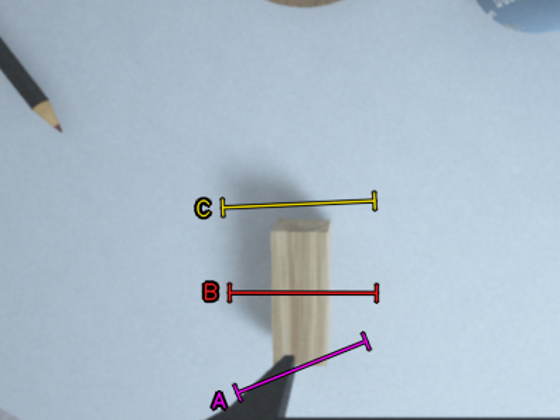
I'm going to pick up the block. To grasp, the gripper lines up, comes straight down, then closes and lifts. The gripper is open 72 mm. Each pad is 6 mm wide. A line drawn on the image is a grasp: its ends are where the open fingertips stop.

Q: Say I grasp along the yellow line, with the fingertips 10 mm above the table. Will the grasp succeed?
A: No
